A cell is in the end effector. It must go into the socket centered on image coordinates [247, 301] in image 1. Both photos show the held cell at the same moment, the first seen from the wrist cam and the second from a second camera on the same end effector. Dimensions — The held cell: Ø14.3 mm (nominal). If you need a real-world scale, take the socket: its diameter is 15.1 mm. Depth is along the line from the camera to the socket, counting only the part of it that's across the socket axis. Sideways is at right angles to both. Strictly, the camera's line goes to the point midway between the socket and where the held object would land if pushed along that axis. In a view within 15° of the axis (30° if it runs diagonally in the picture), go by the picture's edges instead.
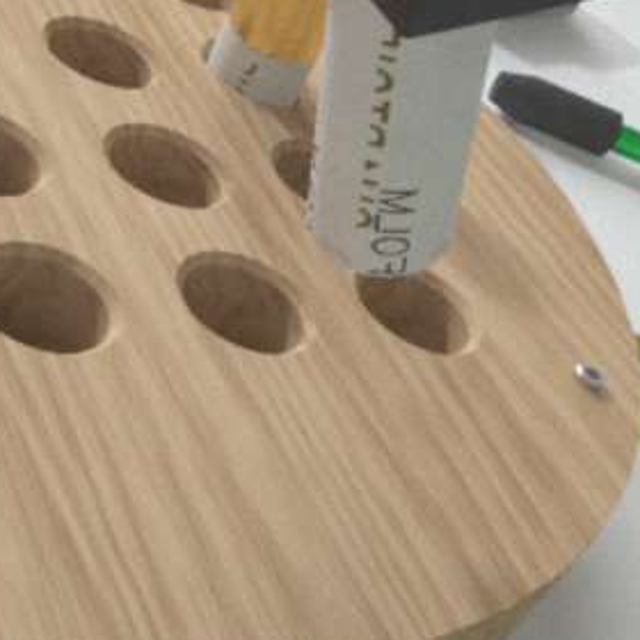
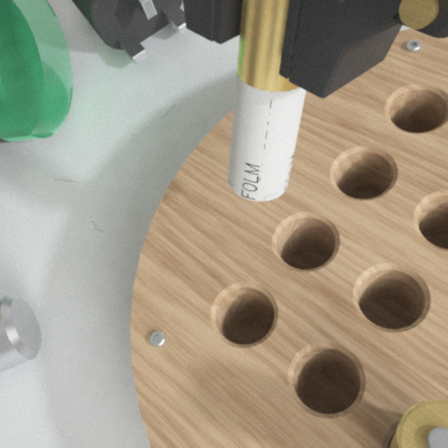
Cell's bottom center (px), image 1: [378, 228]
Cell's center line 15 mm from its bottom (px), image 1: [398, 104]
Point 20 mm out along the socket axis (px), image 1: [322, 159]
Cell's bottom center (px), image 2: [257, 181]
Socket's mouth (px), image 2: [305, 241]
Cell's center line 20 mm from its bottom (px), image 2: [267, 111]
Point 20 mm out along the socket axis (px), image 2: [297, 203]
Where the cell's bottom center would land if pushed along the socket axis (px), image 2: [269, 220]
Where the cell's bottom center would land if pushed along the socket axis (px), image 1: [294, 373]
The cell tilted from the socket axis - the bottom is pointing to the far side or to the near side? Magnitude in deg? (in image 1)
Far side, 15°
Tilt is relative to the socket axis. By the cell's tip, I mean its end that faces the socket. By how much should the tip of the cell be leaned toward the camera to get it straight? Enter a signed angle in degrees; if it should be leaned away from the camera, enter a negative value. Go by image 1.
15°
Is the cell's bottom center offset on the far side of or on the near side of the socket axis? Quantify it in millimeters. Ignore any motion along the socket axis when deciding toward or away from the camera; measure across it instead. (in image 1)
Near side, 7.9 mm
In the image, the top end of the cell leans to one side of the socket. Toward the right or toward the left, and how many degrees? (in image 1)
Toward the left, 16°
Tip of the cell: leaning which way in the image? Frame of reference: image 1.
Right
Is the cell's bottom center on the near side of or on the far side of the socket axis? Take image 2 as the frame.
Far side
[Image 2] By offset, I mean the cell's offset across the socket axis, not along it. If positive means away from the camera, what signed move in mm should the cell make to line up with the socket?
-8.6 mm
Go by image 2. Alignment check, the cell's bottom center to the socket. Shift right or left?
Right
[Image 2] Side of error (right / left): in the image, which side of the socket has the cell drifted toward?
Left
